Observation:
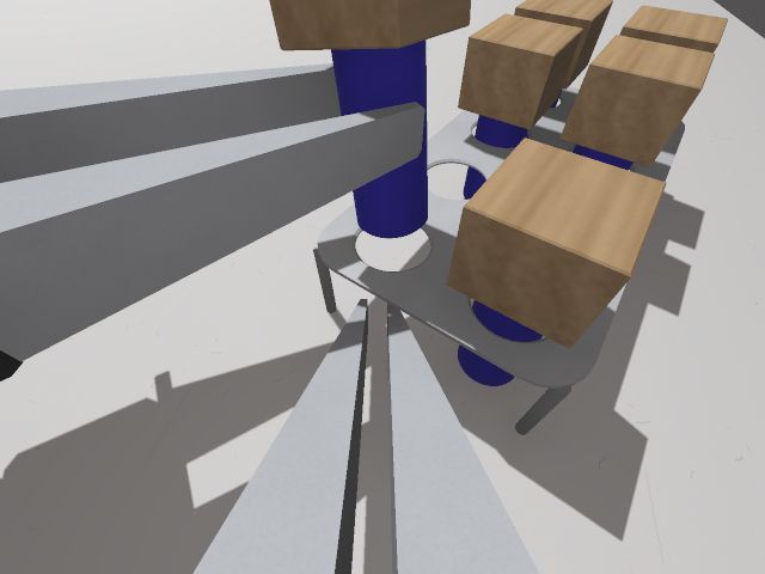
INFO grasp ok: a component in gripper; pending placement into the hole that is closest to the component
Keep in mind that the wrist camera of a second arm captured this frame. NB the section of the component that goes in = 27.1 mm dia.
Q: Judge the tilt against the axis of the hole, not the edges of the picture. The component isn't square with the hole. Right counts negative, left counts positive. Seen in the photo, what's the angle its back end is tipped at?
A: 5°
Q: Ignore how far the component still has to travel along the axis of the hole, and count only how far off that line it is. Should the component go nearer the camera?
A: Yes
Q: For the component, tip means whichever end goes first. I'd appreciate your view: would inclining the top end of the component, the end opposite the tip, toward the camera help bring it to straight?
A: Yes
